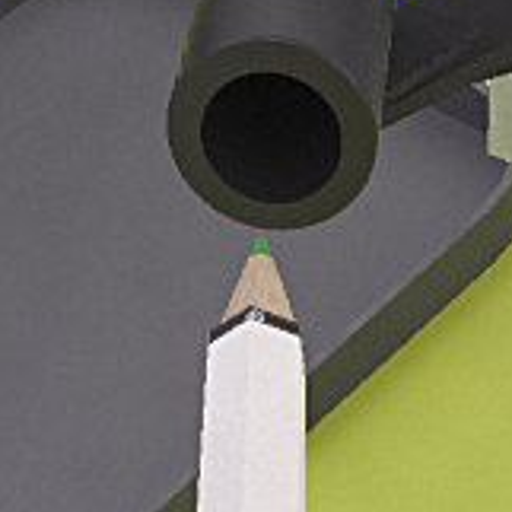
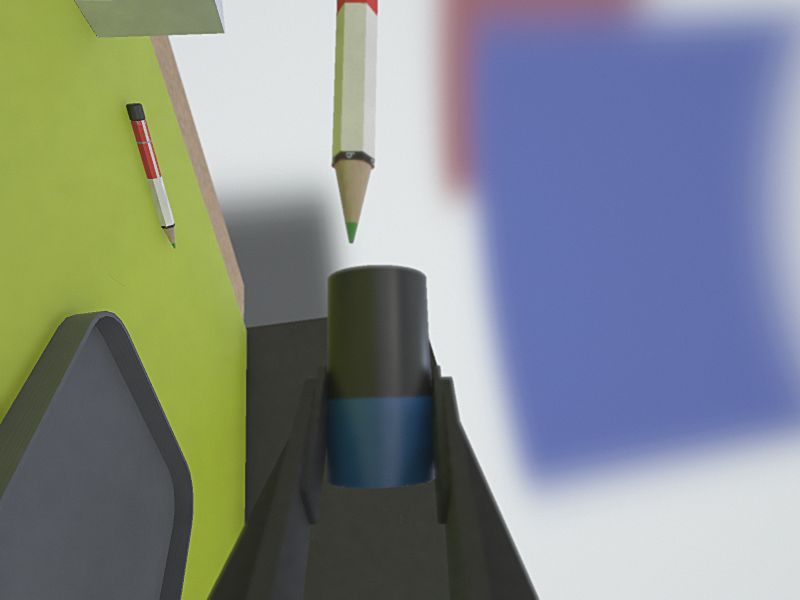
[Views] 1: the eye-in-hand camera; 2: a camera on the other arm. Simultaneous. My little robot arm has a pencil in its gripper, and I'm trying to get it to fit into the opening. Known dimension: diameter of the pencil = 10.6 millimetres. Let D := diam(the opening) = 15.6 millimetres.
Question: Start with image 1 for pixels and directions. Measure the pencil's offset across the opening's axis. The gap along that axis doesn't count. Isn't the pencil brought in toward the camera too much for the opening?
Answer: No

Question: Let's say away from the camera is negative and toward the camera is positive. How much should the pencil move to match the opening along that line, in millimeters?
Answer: +6.1 mm

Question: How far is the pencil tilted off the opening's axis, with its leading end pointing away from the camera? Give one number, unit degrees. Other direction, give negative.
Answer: +4
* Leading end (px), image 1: (261, 241)
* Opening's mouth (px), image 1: (271, 140)
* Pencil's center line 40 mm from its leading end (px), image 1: (252, 490)
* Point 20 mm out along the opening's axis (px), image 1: (249, 255)
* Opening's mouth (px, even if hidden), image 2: (377, 278)
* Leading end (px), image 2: (351, 242)
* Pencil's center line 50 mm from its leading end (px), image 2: (356, 49)
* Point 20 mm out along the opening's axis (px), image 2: (375, 199)
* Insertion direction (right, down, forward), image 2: [0.03, 0.98, -0.21]
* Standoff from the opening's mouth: 9.2 mm
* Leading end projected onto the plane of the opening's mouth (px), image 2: (351, 279)
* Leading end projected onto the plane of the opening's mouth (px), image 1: (271, 190)

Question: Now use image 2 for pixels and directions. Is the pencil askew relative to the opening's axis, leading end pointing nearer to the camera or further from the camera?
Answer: Further

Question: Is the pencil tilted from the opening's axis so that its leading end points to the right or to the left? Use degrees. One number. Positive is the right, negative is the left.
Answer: -2
